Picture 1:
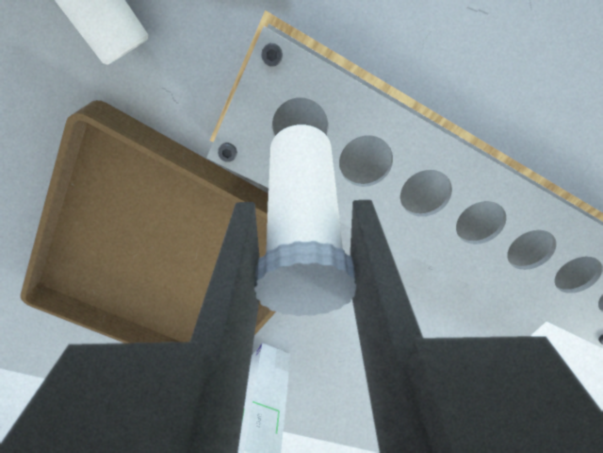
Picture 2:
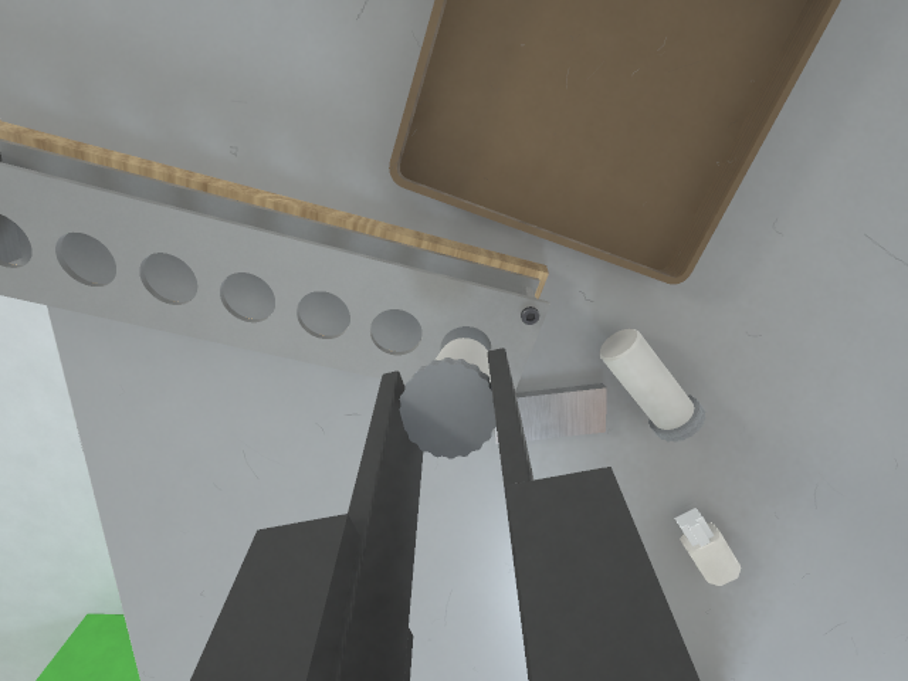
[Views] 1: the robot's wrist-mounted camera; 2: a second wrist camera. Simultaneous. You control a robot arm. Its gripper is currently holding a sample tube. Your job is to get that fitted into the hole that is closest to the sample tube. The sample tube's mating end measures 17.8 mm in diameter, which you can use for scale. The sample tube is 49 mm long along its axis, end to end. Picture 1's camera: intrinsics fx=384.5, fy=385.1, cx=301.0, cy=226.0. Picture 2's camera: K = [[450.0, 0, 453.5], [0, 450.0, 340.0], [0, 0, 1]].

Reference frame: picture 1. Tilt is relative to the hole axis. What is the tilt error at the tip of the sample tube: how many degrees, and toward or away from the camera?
20.5° toward the camera
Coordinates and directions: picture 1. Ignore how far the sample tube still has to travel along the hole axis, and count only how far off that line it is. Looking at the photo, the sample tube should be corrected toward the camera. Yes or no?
Yes
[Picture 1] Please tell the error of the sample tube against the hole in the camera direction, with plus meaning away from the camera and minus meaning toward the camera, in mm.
+2.6 mm
